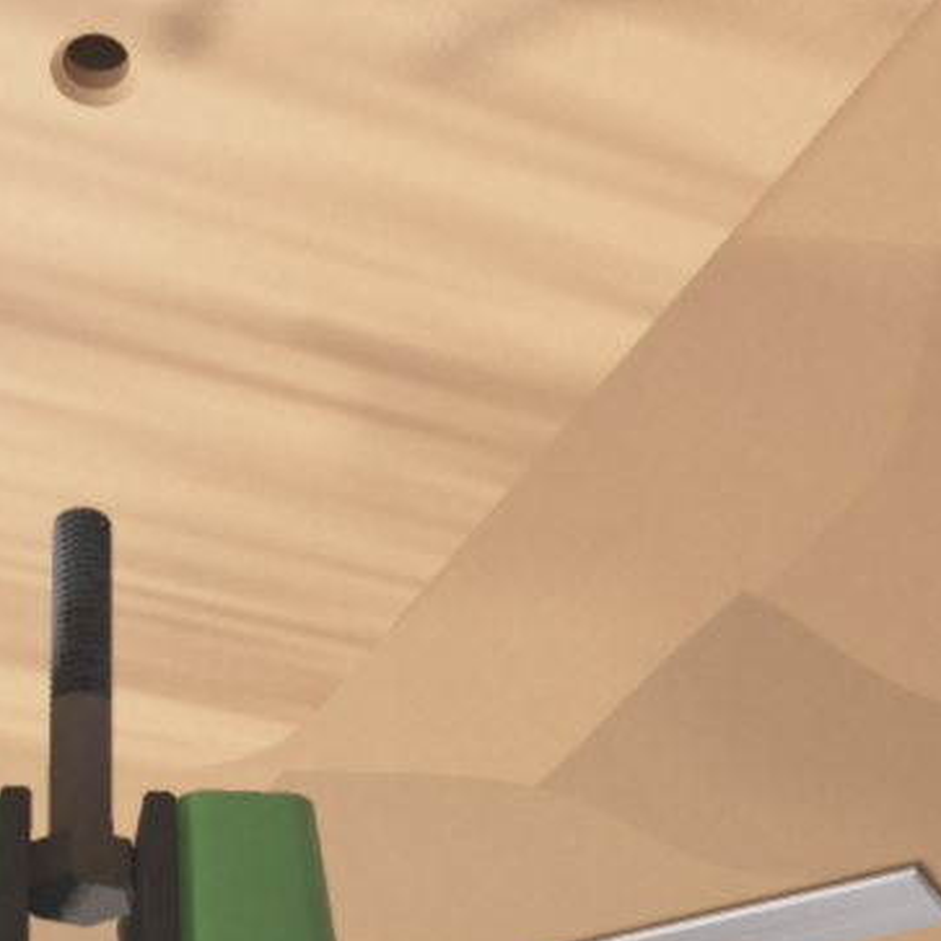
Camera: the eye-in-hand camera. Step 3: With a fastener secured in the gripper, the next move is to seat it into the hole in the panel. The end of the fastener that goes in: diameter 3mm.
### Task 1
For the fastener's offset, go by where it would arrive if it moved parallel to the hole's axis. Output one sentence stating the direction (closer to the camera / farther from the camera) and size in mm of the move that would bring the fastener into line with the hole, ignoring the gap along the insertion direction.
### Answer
Move it 11.0 mm closer to the camera.

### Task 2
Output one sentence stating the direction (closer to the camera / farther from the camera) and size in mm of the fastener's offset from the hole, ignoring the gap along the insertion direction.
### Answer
The fastener is 11.0 mm farther from the camera.

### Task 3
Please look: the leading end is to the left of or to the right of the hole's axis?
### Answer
right

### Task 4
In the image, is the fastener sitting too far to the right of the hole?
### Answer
Yes

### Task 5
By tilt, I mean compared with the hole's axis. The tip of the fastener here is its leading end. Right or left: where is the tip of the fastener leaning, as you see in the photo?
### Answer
left

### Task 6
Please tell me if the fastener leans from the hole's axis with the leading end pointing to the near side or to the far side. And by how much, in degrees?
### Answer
1° to the far side

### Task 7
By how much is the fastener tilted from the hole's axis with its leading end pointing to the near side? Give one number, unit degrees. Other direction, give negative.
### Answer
-1
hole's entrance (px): (95, 69)
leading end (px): (82, 523)
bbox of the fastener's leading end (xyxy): [52, 504, 112, 542]
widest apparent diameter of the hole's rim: 68 px
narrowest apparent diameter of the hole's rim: 56 px
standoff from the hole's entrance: 19.7 mm
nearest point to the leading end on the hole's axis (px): (74, 370)
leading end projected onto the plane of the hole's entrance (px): (100, 237)
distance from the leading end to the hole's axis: 11.0 mm
